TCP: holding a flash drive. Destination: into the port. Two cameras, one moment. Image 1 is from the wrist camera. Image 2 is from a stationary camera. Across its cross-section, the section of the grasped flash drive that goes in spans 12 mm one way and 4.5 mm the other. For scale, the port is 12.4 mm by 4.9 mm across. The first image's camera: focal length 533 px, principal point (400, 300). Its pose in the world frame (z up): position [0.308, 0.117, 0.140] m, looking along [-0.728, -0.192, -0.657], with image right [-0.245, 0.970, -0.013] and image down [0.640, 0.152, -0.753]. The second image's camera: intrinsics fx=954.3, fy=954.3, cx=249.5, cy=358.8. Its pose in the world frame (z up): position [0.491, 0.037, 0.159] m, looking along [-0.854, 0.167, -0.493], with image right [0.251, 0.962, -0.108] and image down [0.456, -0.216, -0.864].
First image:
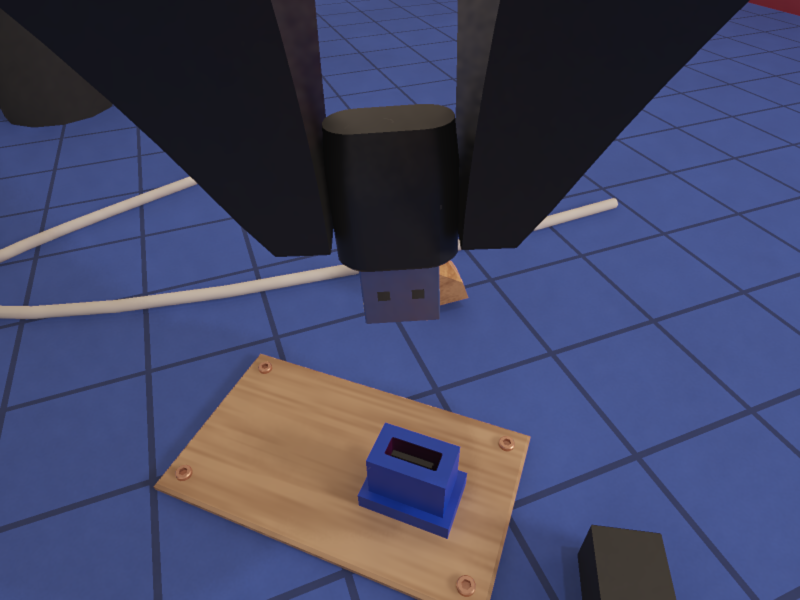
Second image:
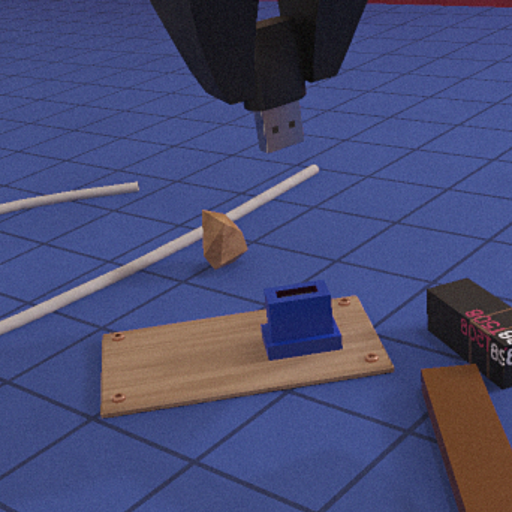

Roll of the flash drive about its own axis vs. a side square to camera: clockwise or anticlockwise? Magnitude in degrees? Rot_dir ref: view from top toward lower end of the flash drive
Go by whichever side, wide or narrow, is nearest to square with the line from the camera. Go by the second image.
anticlockwise, 29.5°
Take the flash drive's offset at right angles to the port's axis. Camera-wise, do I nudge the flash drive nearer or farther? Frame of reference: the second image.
farther
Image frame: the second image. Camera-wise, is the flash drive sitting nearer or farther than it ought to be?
nearer
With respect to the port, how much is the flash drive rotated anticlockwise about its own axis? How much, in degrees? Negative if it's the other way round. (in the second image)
23.2
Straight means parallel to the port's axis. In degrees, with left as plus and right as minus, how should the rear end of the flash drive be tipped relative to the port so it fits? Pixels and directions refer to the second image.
-3.1°
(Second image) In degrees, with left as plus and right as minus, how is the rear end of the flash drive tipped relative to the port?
+3.1°
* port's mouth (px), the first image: (413, 453)
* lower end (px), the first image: (402, 313)
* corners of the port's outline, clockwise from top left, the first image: (392, 436), (443, 453), (436, 471), (383, 453)
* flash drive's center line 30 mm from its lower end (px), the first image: (389, 136)
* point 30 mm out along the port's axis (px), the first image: (414, 363)
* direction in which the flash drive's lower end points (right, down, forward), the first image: [0.06, 0.77, 0.63]
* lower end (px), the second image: (282, 146)
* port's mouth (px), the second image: (296, 291)
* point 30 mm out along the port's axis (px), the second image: (287, 196)
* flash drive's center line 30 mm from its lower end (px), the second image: (265, 32)
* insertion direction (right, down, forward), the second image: [0.11, 0.86, 0.49]
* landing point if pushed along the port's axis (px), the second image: (296, 297)
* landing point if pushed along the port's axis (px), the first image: (404, 466)
